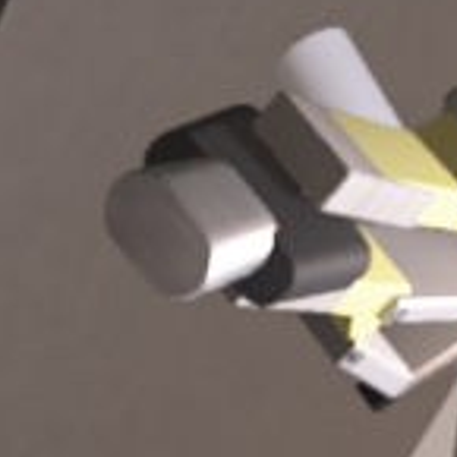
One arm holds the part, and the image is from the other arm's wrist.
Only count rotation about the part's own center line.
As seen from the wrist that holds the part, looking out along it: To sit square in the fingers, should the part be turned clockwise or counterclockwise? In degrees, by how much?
6° clockwise
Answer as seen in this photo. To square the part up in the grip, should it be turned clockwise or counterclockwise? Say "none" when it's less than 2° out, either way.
Counterclockwise
